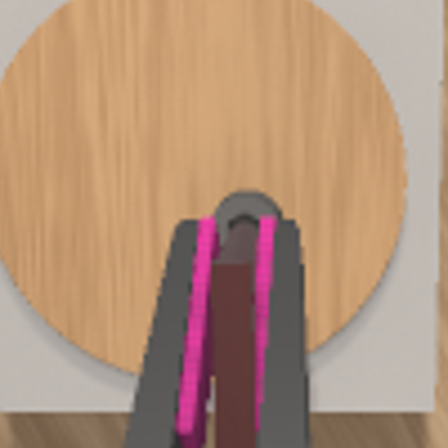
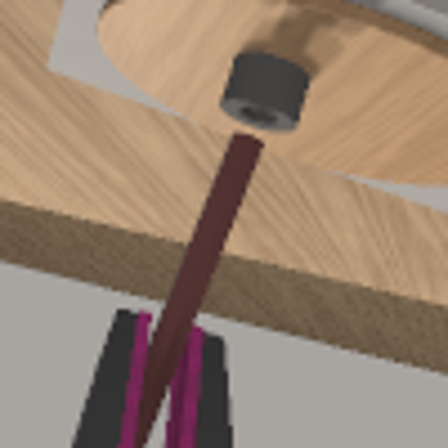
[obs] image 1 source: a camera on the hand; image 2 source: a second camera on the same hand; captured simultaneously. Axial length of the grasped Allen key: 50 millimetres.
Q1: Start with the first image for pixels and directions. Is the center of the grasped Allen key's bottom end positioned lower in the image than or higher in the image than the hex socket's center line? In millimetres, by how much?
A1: 0 mm

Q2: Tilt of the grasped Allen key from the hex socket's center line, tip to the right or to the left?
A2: Left

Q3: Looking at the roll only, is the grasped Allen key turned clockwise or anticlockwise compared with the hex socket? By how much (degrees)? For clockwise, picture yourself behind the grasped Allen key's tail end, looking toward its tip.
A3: Unclear from this view: somewhere between 16° clockwise and 16° anticlockwise. I'd look again from closer, or from another side.

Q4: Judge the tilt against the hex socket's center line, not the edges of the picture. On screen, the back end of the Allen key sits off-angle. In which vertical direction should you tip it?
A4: Down

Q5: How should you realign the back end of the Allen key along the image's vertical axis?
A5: Tilt it down
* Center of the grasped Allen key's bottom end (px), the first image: [245, 237]
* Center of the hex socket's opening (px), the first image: [244, 232]
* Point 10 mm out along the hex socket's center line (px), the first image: [237, 247]
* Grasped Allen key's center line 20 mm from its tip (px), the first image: [240, 253]
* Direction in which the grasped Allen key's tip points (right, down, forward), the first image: [-0.10, -0.09, 0.99]
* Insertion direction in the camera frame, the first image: [-0.04, -0.18, 0.98]
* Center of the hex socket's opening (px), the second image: [258, 116]
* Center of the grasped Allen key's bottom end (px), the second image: [248, 137]
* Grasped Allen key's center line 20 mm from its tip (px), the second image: [189, 288]
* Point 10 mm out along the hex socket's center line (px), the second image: [235, 191]
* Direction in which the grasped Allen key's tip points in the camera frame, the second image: [0.36, -0.92, 0.14]
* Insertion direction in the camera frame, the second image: [0.28, -0.93, 0.22]
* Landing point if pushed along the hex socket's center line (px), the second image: [255, 115]
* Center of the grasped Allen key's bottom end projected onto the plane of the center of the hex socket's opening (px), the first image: [246, 233]

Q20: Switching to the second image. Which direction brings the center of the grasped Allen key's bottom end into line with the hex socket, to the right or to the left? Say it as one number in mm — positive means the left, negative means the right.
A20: 0

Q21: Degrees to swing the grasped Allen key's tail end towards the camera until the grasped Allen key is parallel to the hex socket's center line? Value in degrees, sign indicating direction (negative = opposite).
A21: +5

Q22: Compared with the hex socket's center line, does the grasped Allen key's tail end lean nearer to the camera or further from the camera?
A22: Further
